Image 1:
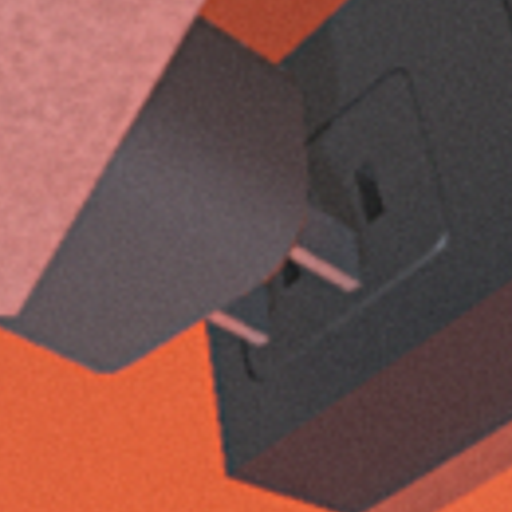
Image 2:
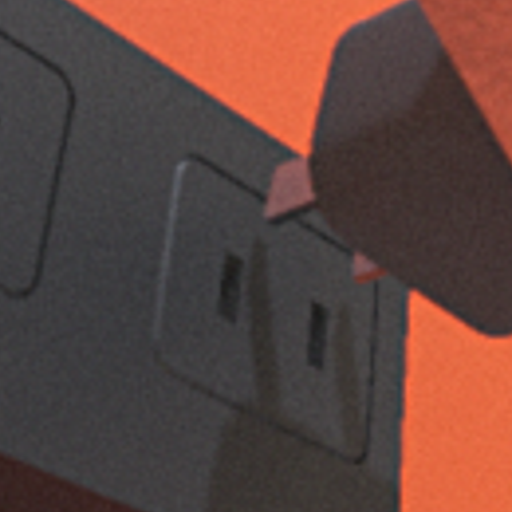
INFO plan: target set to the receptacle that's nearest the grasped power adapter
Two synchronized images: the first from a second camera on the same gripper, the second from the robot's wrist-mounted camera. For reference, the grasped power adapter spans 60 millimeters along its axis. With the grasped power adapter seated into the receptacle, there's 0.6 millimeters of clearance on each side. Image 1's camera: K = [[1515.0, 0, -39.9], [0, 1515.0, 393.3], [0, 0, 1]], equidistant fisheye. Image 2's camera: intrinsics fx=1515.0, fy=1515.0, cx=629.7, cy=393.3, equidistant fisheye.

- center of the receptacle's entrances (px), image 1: (327, 224)
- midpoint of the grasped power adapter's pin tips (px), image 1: (309, 291)
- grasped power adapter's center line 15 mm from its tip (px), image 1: (200, 229)
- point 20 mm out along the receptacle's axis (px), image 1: (181, 156)
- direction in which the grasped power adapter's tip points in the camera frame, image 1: [0.82, 0.36, 0.45]
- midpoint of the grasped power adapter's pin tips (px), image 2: (316, 228)
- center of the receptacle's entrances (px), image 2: (275, 312)
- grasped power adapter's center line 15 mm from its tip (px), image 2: (422, 186)
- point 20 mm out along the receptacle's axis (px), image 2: (426, 252)
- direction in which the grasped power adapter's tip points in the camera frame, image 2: [-0.81, 0.20, 0.55]
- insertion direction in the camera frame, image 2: [-0.84, 0.25, 0.48]
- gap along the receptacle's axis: 3.6 mm
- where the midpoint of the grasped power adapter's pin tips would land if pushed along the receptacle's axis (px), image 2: (291, 238)
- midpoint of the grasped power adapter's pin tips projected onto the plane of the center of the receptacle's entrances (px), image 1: (334, 302)
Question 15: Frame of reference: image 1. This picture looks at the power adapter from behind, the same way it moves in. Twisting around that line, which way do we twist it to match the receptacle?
Counterclockwise.
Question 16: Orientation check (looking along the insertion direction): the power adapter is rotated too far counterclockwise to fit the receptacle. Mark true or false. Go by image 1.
False
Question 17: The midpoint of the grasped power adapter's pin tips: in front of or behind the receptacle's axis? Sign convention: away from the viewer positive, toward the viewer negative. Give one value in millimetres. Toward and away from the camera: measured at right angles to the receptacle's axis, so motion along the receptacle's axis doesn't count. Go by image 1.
-6.3
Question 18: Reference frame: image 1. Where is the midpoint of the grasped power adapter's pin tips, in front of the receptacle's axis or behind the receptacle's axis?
in front
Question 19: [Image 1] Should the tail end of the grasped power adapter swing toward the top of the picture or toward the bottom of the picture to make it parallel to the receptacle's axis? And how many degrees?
4.8 deg down
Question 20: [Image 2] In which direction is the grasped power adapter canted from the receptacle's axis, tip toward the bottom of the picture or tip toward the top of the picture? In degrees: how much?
1.5 deg up
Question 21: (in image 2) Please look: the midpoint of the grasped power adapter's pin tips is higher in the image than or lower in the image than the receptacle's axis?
higher
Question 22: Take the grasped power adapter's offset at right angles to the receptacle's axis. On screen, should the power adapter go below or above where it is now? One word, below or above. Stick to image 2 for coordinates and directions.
below
